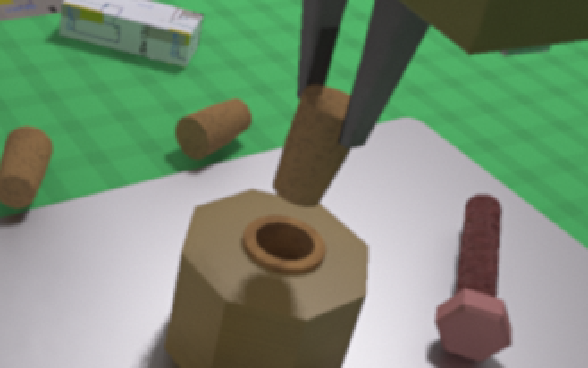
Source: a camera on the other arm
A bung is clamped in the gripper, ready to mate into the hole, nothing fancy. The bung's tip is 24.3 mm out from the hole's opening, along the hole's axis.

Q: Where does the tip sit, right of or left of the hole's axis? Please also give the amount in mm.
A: 0.3 mm left
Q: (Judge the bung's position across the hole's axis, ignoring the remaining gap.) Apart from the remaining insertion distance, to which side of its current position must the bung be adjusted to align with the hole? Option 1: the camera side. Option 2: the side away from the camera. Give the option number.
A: 2
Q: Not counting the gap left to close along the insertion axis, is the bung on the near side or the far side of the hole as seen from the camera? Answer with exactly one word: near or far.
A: near
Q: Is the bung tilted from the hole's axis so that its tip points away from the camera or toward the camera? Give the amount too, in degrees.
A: 7 degrees toward
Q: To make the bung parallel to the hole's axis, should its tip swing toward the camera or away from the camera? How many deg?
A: 7 degrees away
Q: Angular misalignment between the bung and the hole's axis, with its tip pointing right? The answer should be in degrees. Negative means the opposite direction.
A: -8
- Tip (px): x=296, y=192
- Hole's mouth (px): x=284, y=240
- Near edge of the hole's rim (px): x=280, y=259
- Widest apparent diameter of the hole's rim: 60 px
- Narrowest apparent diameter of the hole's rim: 37 px
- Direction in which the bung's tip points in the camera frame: [-0.28, 0.82, 0.50]
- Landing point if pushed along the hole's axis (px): x=282, y=248
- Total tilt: 11 degrees
